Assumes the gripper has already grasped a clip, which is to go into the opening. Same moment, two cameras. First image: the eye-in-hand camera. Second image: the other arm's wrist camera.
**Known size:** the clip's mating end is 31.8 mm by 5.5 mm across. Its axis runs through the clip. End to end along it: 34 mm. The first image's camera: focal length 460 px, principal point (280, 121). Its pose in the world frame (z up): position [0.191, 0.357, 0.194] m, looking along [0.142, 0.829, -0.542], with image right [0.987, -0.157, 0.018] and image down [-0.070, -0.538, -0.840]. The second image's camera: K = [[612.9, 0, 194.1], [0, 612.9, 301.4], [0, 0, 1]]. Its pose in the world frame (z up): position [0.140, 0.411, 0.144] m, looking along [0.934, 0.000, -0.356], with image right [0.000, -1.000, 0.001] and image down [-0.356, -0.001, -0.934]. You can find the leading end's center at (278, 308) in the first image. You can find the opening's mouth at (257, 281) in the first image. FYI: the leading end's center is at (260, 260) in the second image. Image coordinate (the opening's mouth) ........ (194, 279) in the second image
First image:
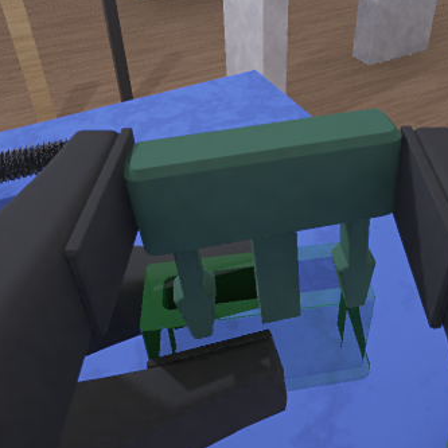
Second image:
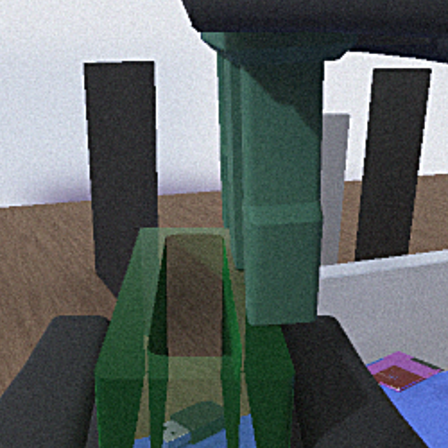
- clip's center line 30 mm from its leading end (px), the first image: (266, 160)
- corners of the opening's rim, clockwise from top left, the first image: (163, 276), (342, 255), (353, 285), (161, 311)
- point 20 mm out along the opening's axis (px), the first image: (255, 197)
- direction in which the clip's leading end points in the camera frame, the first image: [0.05, 0.86, 0.50]
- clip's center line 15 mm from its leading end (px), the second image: (258, 105)
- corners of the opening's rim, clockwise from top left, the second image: (165, 234), (223, 234), (243, 356), (145, 356)
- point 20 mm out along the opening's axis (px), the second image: (194, 57)
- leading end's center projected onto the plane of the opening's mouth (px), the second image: (259, 270)
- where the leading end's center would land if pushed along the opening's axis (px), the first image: (278, 311)
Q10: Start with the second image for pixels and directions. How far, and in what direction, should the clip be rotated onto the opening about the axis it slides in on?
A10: 2 degrees clockwise
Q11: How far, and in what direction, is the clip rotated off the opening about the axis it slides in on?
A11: 2 degrees counterclockwise
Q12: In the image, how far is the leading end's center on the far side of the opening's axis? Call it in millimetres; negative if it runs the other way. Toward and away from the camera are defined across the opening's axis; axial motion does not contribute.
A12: 3
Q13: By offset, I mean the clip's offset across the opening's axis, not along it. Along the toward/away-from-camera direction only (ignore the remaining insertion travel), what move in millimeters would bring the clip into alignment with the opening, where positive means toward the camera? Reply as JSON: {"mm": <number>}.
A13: {"mm": 3}
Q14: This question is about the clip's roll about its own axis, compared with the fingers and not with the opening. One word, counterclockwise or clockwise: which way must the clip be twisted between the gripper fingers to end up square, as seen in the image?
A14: clockwise
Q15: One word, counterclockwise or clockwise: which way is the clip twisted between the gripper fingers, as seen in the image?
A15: counterclockwise
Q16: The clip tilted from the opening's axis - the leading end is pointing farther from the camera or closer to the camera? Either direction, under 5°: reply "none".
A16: none
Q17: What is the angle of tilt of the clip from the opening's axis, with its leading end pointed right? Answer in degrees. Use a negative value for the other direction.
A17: 3
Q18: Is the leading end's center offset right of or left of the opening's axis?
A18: right
